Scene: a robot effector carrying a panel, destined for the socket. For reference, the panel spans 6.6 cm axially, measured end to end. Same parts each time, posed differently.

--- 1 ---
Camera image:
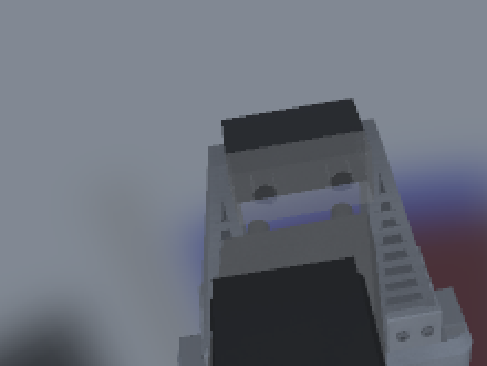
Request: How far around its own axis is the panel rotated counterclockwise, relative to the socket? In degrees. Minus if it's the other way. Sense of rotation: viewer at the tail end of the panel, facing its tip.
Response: 8
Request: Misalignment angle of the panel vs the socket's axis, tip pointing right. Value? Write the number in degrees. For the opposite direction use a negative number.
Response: 8
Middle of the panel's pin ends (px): (299, 217)
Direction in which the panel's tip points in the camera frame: [-0.02, -0.72, 0.69]

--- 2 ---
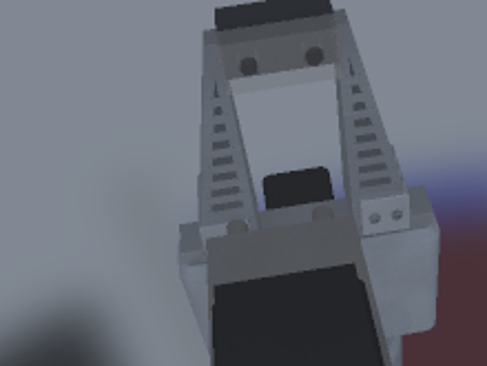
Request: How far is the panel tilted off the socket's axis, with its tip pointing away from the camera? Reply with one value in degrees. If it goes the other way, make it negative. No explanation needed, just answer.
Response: 0
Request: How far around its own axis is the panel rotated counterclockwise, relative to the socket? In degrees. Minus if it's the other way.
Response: 0
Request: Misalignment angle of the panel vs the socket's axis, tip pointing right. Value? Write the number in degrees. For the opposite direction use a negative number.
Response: 0
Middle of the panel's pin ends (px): (279, 219)
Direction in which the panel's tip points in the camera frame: [-0.14, -0.71, 0.69]

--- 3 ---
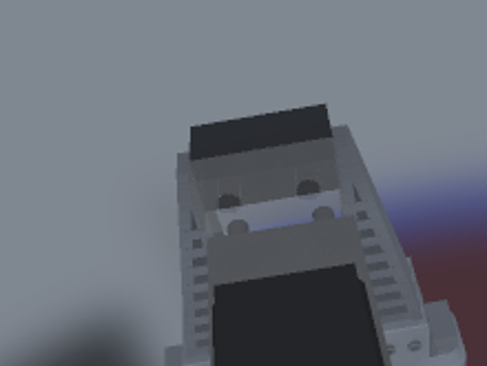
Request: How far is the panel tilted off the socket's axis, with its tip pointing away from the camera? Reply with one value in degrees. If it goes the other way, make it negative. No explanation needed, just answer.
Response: -1
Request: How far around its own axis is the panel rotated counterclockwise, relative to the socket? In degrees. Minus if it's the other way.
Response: -2
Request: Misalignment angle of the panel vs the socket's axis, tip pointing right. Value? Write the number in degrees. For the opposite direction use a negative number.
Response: -1
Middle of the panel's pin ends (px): (280, 219)
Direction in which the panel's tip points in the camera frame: [-0.14, -0.71, 0.69]

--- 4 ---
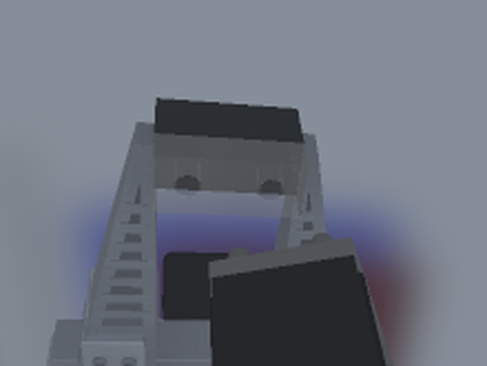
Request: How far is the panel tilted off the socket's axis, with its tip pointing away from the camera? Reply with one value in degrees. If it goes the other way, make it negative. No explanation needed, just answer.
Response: 9
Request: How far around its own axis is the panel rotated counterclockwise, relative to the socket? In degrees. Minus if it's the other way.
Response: 14
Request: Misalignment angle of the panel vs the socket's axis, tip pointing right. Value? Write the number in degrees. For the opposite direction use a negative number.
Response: -1
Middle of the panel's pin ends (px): (280, 247)
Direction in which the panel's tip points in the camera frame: [-0.15, -0.59, 0.79]

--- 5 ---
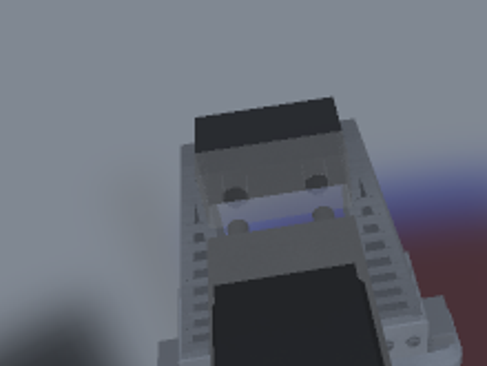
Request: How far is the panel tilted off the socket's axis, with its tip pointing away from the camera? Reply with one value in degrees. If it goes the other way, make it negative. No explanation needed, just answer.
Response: 0
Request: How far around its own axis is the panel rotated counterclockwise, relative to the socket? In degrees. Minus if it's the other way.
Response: 0
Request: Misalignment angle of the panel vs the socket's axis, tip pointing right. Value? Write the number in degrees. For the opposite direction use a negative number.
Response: 0
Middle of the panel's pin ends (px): (280, 219)
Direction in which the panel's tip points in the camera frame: [-0.14, -0.71, 0.69]

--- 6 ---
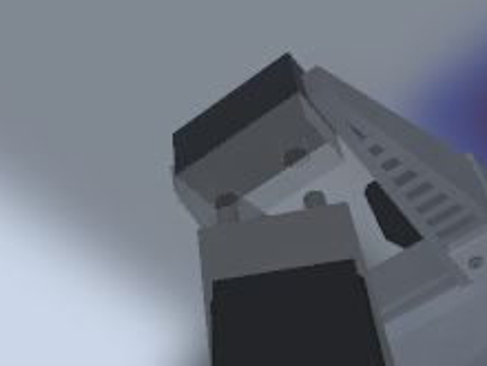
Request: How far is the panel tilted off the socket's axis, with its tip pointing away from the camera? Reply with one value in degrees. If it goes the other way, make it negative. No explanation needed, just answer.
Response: 0
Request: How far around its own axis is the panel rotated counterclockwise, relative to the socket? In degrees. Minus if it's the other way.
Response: -29
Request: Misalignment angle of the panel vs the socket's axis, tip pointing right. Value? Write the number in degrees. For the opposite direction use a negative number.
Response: 0
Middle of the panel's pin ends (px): (270, 204)
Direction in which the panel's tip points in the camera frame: [-0.19, -0.76, 0.62]

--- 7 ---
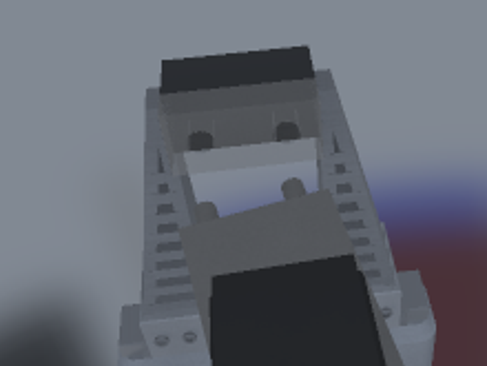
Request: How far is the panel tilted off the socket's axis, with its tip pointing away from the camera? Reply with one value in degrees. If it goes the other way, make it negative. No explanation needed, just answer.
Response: -9
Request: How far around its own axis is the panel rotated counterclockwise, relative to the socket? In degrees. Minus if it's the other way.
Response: 2
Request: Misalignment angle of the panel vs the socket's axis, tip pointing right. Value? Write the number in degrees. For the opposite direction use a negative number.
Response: -11
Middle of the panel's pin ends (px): (248, 195)
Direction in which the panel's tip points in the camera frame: [-0.30, -0.78, 0.55]

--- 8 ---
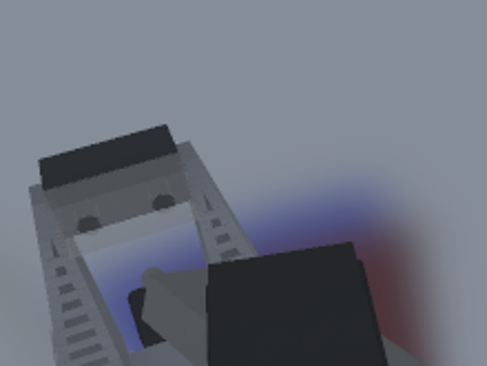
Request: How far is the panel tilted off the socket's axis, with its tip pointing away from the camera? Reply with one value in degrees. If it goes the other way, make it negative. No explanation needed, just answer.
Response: 3
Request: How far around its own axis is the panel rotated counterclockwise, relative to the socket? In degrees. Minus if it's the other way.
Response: -29
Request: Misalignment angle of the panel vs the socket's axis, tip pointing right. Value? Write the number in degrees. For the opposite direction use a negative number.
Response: -22
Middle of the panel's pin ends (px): (187, 271)
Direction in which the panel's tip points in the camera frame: [-0.68, -0.44, 0.59]
